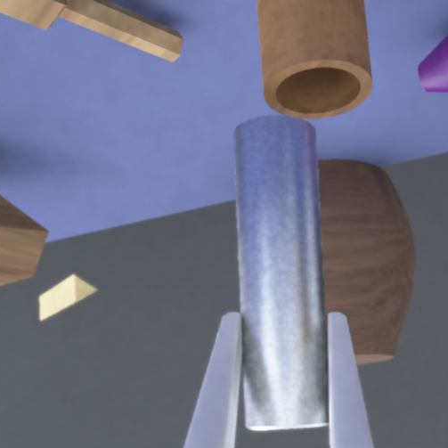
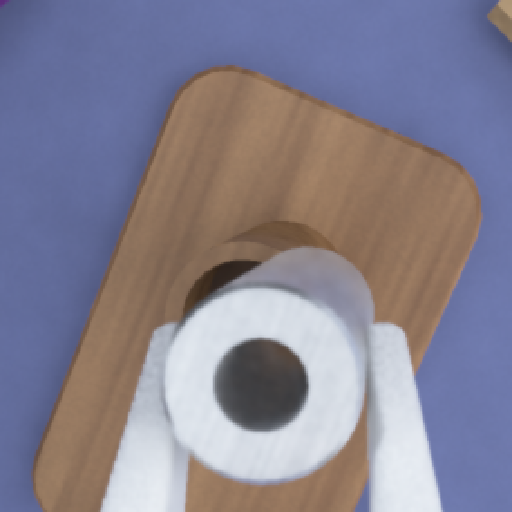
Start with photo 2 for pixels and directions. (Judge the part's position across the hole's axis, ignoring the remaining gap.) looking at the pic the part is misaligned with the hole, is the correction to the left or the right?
to the left
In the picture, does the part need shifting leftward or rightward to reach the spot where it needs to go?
It needs shifting leftward.
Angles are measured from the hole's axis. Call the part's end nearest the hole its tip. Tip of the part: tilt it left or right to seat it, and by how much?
Right by 2°
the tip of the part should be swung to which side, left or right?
right
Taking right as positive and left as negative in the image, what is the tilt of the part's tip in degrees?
-2°
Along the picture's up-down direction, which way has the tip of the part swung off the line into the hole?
Downward
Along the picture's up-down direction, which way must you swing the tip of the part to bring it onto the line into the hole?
Upward
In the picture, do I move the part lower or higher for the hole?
Move it lower in the picture.
